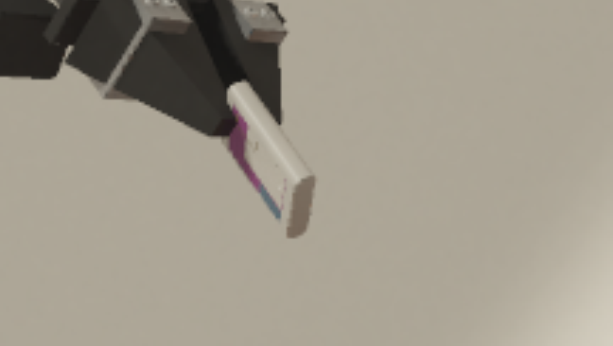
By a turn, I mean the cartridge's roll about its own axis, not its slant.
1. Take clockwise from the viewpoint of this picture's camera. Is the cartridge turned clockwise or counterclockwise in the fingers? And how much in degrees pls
30 degrees counterclockwise
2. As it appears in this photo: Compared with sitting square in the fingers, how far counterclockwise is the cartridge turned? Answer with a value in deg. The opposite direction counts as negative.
30
